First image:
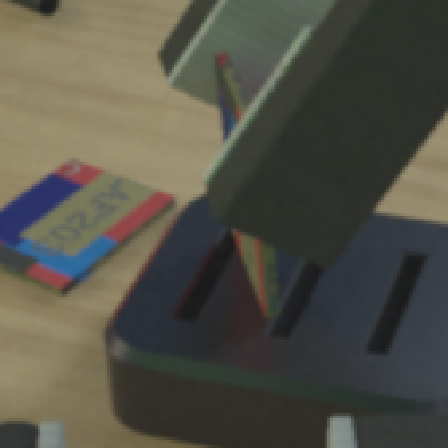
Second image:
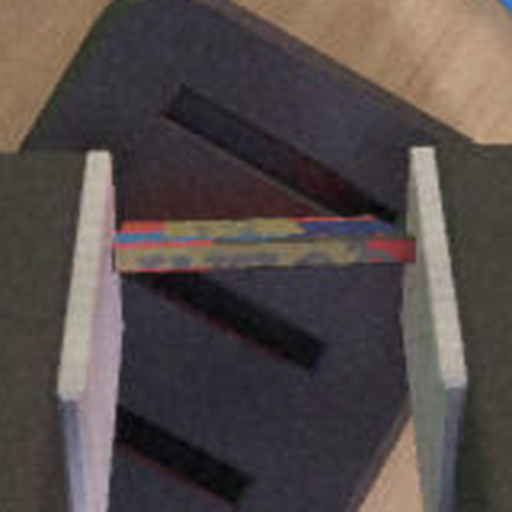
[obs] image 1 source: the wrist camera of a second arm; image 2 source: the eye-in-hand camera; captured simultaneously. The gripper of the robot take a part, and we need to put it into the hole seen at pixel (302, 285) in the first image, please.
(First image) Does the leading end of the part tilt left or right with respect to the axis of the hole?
Right
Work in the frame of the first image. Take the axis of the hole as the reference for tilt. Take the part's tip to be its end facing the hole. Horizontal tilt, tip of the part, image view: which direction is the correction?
Left
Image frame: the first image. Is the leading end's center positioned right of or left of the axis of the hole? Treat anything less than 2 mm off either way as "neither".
Left
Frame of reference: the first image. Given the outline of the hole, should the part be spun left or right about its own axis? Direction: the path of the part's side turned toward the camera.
Left
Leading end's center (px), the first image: (255, 273)
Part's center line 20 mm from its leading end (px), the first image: (244, 162)
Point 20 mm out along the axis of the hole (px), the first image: (300, 174)
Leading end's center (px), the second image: (249, 230)
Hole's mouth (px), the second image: (206, 297)
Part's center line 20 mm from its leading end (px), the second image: (259, 244)
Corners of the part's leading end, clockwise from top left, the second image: (124, 223), (371, 216), (372, 237), (125, 245)
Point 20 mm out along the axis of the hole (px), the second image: (205, 330)
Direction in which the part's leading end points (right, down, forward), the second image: [-0.14, 0.09, 0.99]
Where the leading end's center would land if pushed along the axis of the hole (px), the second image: (249, 230)
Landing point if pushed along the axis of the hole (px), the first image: (255, 275)
